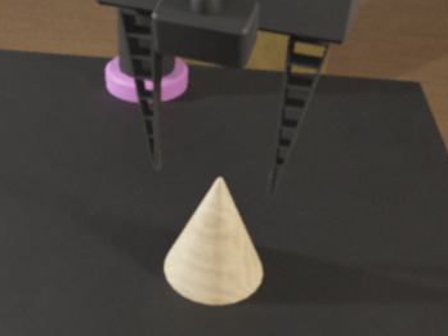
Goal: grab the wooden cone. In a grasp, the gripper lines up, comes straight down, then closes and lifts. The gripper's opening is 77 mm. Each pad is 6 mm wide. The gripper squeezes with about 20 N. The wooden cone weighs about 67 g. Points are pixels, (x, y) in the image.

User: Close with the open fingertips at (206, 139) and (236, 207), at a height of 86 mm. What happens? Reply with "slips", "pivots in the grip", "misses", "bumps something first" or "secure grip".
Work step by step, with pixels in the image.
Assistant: Way in: clear.
Between the pads: nothing. They close 6 mm short of it.
Answer: misses
